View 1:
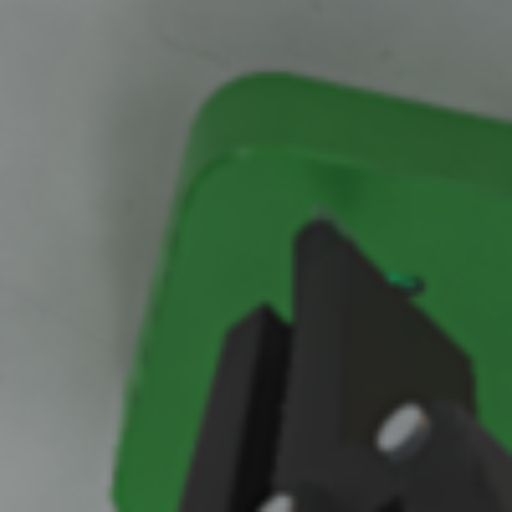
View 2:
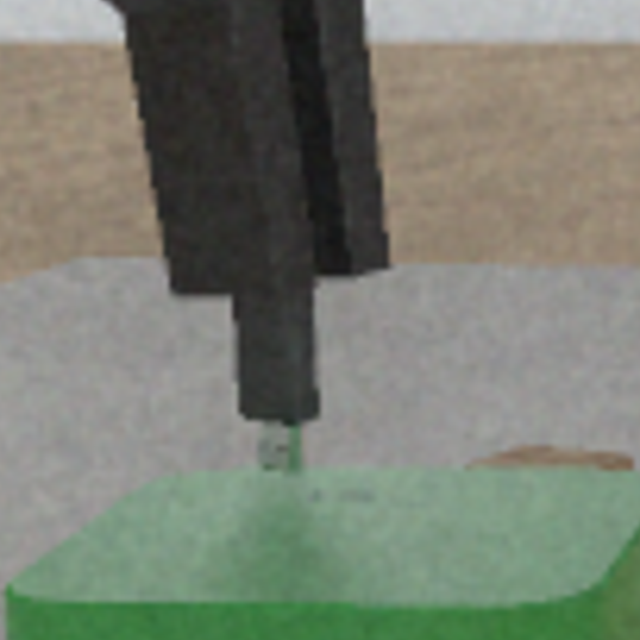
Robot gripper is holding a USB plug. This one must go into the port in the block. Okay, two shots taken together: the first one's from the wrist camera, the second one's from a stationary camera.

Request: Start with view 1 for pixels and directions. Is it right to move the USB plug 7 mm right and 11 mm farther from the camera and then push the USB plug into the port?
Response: No. Roll the USB plug 33° counterclockwise, as seen from its rear end. Then make that move, and slide it straight in.
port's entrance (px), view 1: (393, 282)
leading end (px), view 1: (334, 224)
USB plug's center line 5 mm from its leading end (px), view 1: (335, 245)
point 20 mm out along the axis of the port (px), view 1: (402, 372)
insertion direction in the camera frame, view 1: [-0.07, -0.47, 0.88]
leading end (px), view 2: (281, 469)
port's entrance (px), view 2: (342, 496)
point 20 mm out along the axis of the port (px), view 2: (335, 345)
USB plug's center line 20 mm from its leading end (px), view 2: (274, 322)
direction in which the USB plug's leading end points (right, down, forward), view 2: [0.05, 1.00, 0.05]
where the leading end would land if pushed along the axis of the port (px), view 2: (282, 482)
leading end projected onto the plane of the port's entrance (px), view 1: (334, 217)
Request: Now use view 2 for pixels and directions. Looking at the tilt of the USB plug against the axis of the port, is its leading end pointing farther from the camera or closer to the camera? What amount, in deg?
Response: 0°
